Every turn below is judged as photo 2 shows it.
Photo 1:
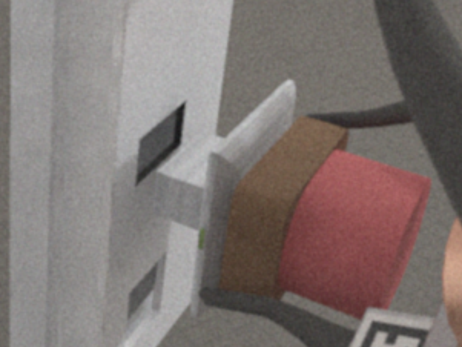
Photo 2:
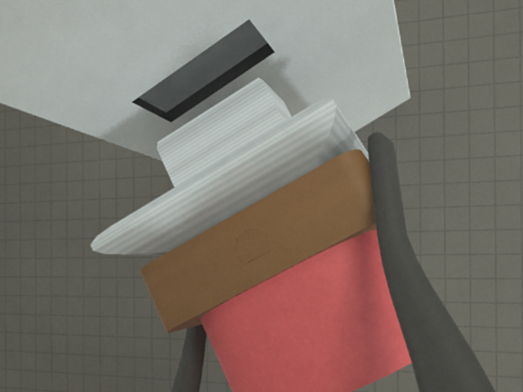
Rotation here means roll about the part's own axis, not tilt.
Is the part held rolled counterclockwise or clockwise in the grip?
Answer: Clockwise
